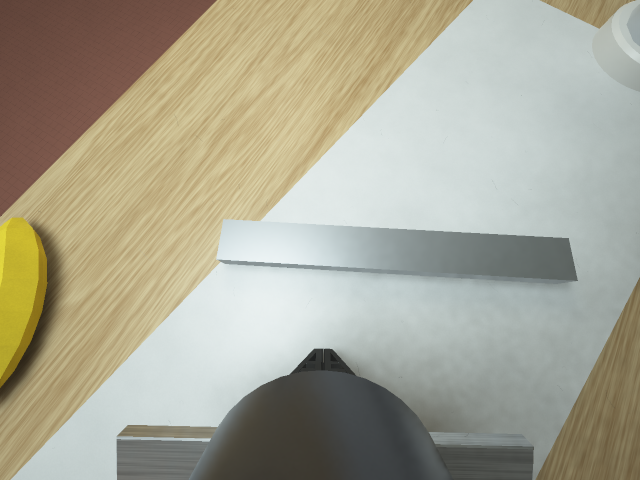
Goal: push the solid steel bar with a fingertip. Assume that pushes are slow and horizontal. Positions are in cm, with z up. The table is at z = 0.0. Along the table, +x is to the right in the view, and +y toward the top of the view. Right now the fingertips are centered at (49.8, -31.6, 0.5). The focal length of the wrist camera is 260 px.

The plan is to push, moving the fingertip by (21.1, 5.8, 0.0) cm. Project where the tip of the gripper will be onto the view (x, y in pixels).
(628, 261)

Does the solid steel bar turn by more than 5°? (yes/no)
no
